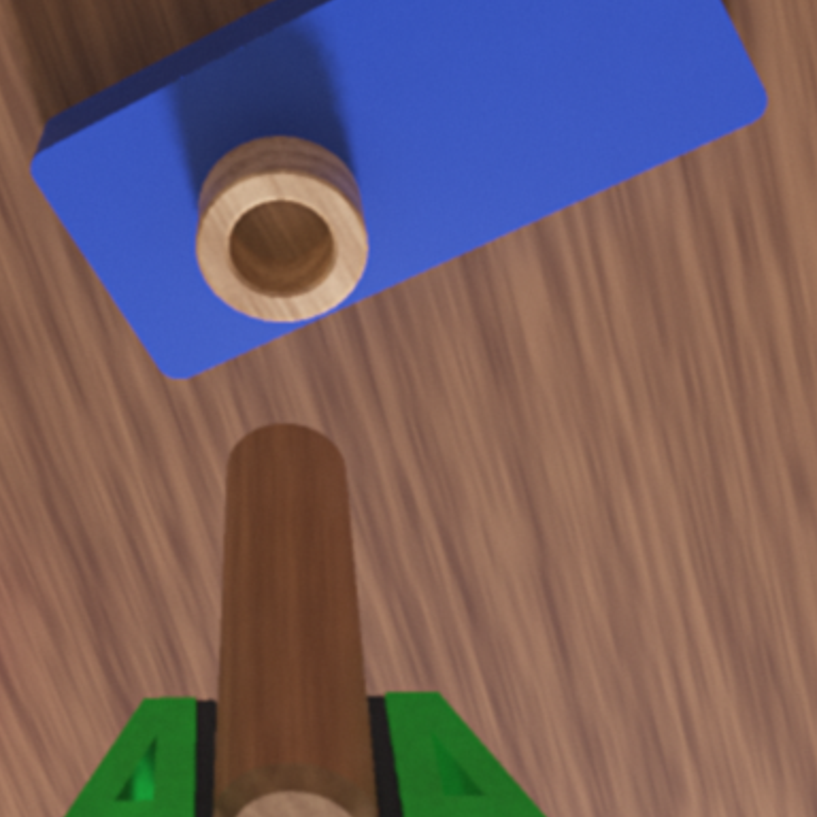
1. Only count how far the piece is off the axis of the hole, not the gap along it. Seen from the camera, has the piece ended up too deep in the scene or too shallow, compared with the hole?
Too deep
